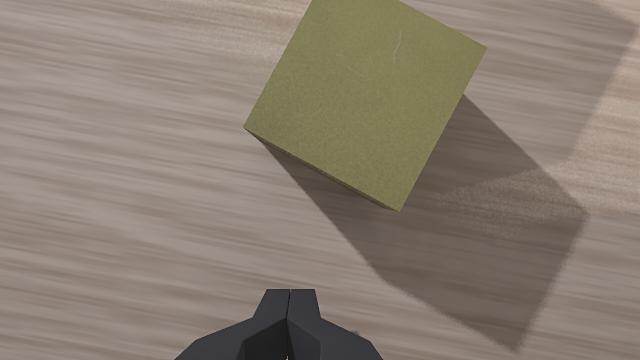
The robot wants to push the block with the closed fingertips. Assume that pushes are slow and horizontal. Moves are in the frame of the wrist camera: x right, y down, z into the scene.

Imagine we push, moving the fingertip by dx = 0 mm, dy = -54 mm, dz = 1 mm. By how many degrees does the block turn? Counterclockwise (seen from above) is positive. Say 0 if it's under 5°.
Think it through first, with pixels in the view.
The push goes from (290, 308) to (289, 137).
In the view, it goes mostly up.
The center of mass is at (359, 101). Projected to the push's height, it's at (358, 105).
The push's line passes left of the center of mass.
Pushing up, left of the center of mass, turns it clockwise.
Answer: -10
